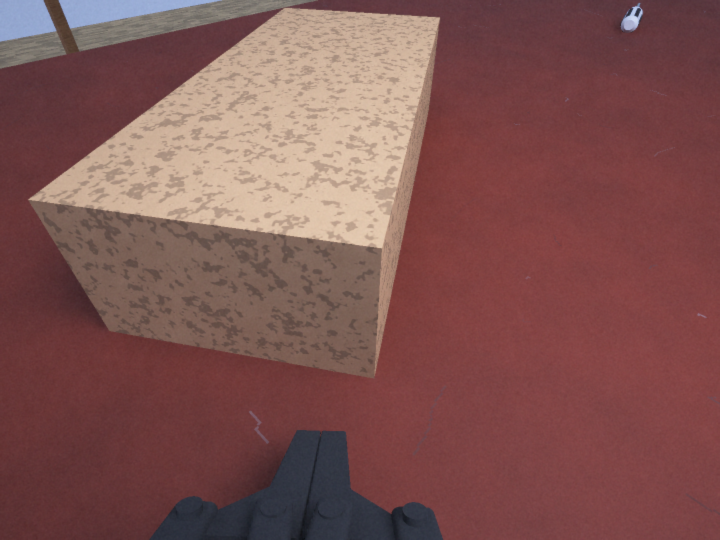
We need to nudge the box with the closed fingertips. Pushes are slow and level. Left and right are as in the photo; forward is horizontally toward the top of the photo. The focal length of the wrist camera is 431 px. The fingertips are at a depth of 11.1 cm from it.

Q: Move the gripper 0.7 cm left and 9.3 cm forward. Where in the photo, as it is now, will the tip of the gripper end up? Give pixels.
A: (318, 228)

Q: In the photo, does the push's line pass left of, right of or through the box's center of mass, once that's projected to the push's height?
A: Through it

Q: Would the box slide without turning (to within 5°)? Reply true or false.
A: true

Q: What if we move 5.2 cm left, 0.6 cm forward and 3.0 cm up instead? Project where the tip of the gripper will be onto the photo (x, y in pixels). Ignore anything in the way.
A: (77, 365)

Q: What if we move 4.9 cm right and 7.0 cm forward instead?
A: (462, 267)
